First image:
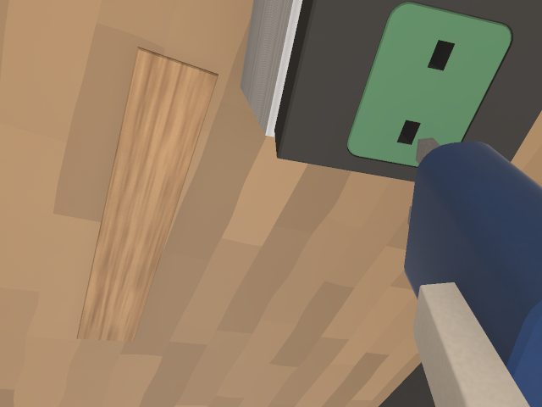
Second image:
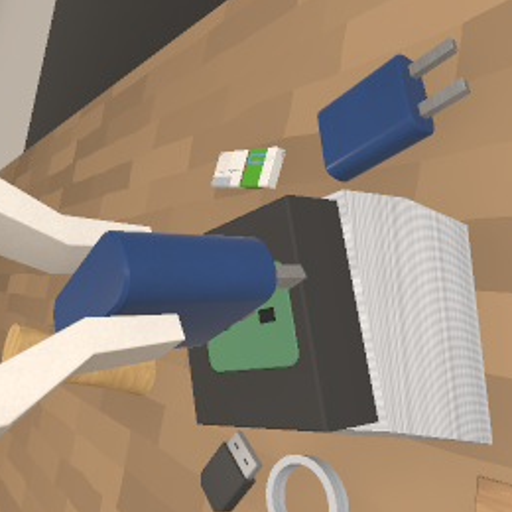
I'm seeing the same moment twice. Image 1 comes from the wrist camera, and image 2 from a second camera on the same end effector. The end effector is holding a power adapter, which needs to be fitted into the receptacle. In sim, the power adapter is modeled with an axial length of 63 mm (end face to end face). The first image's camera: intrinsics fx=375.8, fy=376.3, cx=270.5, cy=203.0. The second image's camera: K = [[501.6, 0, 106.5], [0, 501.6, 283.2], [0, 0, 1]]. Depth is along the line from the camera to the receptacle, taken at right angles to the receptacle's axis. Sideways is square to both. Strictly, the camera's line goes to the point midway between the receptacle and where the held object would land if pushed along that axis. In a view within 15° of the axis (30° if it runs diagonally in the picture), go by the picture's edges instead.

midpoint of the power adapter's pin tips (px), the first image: (418, 182)
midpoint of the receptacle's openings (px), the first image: (423, 96)
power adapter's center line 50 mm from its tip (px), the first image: (515, 316)
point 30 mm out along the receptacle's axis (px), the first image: (475, 138)
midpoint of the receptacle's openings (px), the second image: (243, 320)
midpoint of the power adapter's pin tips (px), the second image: (271, 294)
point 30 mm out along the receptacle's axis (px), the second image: (172, 323)
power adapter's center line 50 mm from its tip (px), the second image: (129, 297)
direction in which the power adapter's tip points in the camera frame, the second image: [0.88, -0.01, 0.47]
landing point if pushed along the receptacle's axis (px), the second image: (291, 294)
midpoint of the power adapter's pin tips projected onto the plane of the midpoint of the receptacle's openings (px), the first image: (409, 169)

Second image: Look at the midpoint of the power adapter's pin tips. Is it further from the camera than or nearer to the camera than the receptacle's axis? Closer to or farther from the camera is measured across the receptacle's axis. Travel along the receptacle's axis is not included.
nearer

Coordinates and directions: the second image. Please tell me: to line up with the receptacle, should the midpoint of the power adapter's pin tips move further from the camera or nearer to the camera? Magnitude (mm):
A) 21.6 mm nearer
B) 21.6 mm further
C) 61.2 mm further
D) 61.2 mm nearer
B

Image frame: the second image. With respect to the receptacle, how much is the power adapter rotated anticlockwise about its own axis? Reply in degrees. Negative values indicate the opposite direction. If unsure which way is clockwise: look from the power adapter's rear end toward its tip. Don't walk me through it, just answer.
17

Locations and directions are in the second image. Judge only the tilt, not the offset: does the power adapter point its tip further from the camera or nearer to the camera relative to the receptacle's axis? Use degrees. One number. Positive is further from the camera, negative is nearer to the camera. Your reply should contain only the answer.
0

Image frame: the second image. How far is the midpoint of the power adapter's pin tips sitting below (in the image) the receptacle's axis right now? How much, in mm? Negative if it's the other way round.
-8.0

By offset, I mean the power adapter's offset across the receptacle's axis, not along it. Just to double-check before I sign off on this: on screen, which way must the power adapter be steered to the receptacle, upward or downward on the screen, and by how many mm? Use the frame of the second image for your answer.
Downward, 8.0 mm

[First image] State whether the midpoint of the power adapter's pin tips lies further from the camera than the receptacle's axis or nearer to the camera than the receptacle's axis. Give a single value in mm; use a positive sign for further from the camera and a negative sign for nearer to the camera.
16.0

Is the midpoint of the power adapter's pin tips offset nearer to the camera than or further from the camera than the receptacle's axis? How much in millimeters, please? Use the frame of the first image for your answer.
further, 16.0 mm
